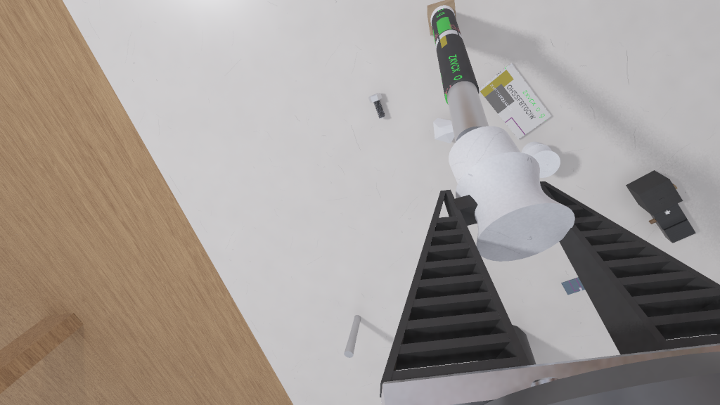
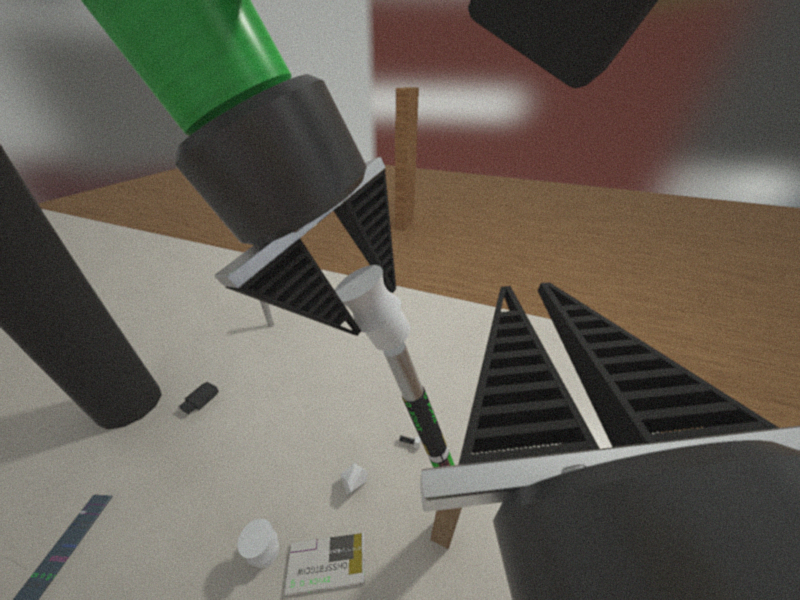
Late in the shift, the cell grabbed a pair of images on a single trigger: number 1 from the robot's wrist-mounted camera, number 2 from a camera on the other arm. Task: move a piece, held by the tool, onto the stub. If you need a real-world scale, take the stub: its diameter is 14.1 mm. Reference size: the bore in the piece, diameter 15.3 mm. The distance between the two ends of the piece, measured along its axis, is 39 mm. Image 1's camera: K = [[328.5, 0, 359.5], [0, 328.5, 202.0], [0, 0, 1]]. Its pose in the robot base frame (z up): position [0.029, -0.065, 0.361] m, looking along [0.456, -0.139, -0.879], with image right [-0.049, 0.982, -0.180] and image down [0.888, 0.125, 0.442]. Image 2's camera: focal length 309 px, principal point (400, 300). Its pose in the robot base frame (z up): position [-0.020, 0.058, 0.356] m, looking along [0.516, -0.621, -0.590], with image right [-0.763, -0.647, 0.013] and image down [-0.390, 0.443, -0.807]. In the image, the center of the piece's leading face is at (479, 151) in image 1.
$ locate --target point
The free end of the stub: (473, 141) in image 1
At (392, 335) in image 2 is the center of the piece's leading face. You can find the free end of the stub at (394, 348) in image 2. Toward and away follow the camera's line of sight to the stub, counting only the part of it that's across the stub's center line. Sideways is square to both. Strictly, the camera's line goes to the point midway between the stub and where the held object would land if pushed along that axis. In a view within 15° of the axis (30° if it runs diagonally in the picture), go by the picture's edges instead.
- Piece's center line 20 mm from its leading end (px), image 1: (499, 189)
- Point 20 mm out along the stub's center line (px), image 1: (482, 174)
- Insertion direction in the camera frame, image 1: [0.08, -0.73, 0.68]
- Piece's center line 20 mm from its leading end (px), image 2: (375, 310)
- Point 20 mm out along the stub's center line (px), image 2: (382, 321)
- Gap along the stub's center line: 10.3 mm
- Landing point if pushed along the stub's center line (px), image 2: (397, 349)
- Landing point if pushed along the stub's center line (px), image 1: (474, 135)
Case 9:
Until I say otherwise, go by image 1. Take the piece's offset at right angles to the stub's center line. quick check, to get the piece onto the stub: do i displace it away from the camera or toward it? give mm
away from the camera, 2.5 mm
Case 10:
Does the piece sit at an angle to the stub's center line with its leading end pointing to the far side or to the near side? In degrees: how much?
5° to the near side
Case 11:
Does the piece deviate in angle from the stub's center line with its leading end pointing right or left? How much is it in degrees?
9° left
